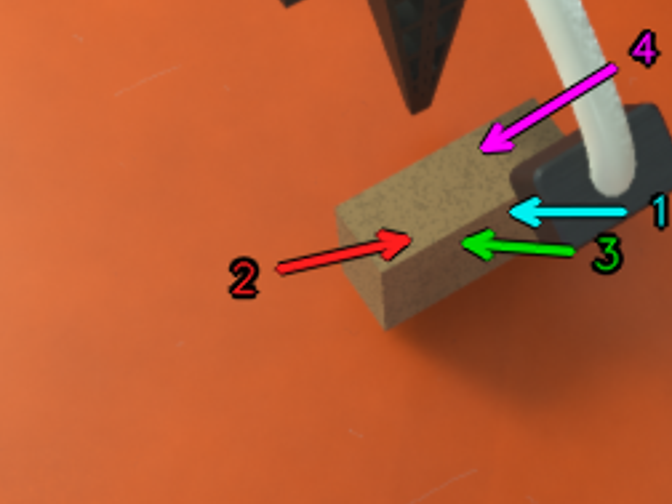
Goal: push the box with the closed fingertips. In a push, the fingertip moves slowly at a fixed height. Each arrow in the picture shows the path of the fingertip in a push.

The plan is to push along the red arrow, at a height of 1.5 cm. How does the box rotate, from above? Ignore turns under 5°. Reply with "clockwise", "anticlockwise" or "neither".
neither
